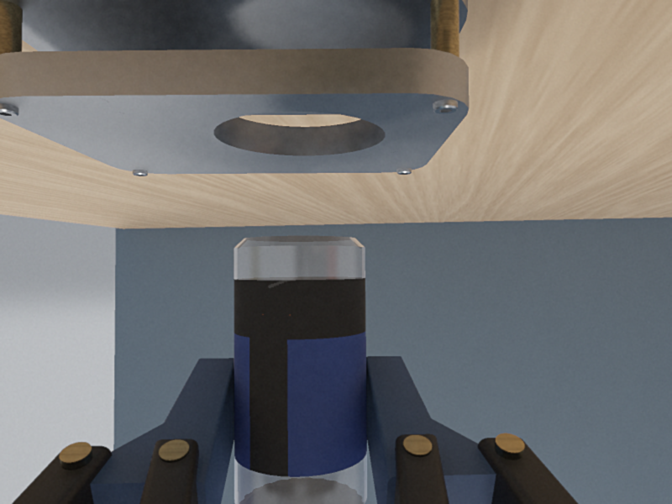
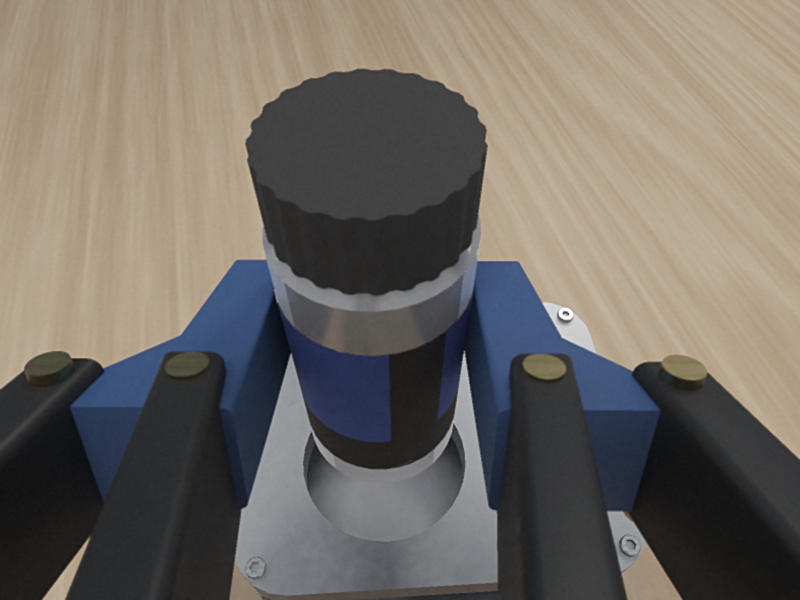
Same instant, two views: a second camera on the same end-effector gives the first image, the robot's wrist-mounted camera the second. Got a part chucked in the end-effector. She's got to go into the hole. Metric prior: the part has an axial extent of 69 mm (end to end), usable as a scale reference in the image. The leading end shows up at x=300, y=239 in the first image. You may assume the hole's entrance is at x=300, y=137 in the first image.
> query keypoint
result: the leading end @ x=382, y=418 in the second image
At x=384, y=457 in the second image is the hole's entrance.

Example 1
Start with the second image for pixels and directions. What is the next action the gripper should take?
It's lined up and straight, so slide it straight in.
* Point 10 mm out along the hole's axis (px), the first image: x=300, y=181
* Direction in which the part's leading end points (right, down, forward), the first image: [-0.01, -1.00, 0.03]
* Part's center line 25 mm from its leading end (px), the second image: x=378, y=350
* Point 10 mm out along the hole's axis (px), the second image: x=383, y=439
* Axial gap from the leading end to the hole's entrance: 22.8 mm
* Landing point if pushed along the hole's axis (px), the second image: x=384, y=463
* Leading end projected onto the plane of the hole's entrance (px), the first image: x=299, y=135

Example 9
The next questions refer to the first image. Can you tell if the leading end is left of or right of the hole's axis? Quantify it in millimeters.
0.1 mm left
